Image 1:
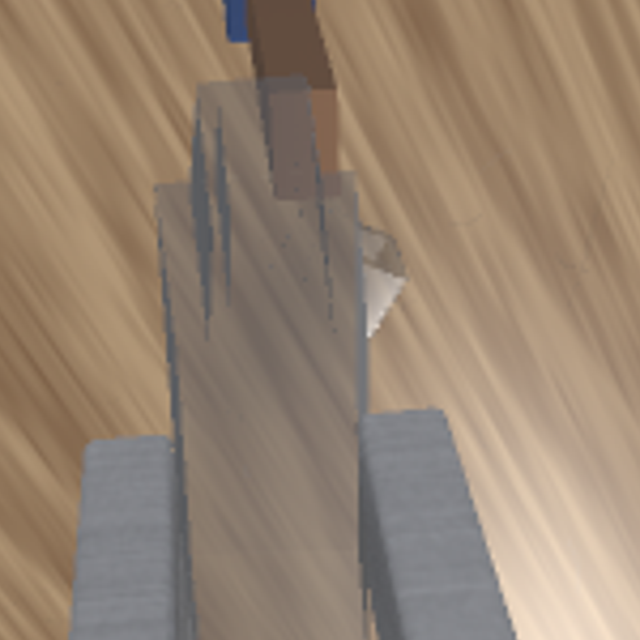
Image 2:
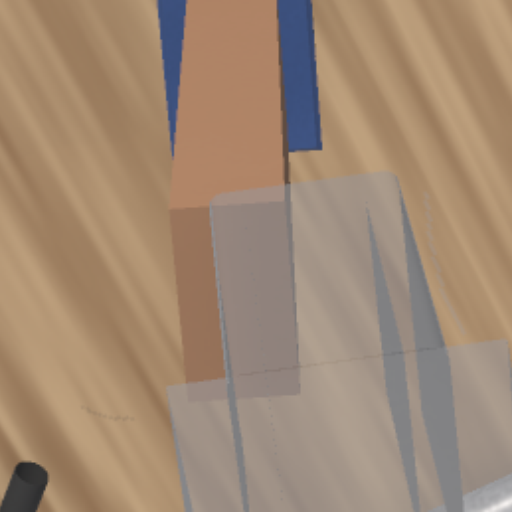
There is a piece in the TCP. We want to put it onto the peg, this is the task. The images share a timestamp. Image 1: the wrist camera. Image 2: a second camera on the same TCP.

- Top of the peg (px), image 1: [305, 146]
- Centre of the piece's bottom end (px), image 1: [258, 154]
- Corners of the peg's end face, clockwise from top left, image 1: [269, 93], [337, 88], [340, 197], [274, 201]
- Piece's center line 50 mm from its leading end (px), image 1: [270, 457]
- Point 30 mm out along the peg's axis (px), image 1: [341, 308]
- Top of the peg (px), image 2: [235, 303]
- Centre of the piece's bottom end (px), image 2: [317, 306]
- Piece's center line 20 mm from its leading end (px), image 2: [348, 476]
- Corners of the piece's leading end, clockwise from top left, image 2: [207, 193], [396, 167], [421, 414], [241, 440]
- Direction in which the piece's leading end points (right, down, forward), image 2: [-0.07, -0.31, 0.95]
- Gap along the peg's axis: 1.2 mm
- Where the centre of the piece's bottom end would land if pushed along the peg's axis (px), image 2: [316, 298]
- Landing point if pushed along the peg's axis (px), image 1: [258, 148]
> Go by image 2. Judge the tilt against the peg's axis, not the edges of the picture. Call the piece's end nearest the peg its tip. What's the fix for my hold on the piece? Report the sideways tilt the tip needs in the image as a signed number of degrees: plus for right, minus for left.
3.8°
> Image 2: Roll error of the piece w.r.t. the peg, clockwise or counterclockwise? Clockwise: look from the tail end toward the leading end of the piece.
Counterclockwise
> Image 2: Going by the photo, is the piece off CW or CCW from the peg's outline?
It's off 2.2° CCW.
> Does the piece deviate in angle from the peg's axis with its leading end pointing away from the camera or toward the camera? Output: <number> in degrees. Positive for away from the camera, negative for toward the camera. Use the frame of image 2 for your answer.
-3.3
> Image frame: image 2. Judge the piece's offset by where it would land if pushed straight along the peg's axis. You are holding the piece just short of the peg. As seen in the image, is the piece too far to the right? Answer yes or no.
Yes
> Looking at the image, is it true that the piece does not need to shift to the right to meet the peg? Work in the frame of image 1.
No
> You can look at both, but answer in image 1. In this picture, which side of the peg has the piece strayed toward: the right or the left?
It has strayed toward the left.
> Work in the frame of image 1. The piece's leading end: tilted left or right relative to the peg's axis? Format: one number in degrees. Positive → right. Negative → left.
3.3
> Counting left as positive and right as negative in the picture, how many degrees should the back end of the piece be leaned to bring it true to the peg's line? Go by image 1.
-3.3°
